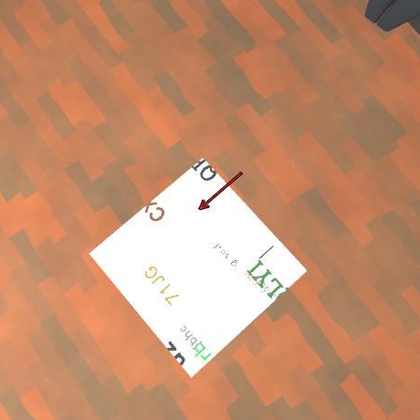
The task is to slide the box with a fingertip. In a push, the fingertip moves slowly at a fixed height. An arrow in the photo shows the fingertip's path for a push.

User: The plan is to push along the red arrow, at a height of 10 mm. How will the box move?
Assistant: It slides, and turns counterclockwise by about 10° (seen from above).
